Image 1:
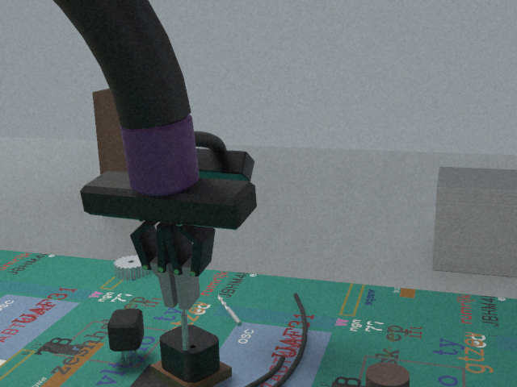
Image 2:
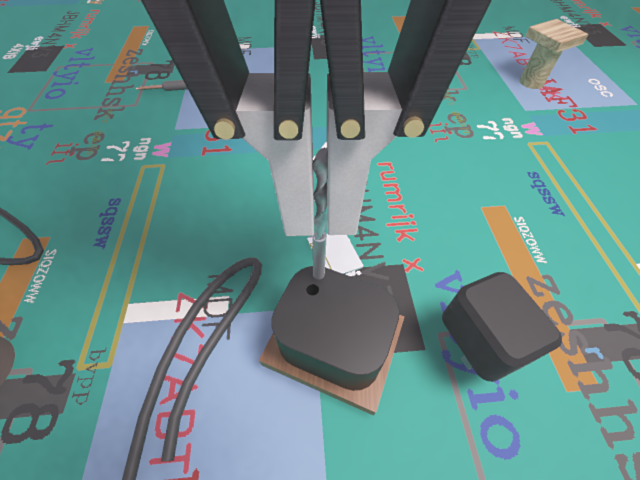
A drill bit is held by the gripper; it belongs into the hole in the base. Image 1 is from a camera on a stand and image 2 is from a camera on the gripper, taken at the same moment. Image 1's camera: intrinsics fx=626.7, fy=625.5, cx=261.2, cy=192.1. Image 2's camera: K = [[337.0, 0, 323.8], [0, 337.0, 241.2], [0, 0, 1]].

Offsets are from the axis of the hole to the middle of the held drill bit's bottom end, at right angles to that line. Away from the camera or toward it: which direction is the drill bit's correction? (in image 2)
Toward the camera.

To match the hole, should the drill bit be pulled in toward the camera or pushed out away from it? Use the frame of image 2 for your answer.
Pulled in

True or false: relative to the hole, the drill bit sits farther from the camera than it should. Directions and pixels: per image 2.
True

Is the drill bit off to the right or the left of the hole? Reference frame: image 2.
It's off to the right.

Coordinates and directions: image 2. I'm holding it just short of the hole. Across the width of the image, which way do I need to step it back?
To the left.

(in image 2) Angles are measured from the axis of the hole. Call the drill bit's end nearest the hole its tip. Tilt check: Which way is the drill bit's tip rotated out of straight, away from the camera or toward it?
The tip is rotated 3° away from the camera.

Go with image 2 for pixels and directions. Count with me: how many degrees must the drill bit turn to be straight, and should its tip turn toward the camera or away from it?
3 degrees, toward the camera.

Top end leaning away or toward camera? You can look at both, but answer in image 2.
toward
